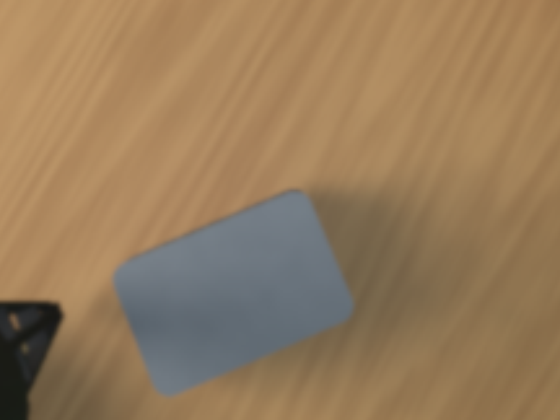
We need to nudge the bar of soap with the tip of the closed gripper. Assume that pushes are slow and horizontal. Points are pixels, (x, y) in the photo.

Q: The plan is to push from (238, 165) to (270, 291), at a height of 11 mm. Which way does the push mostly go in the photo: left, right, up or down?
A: down

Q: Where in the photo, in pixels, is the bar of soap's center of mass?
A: (234, 287)

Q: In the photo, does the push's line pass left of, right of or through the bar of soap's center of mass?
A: Right of it

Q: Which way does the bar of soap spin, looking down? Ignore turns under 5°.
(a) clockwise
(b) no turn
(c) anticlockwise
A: a
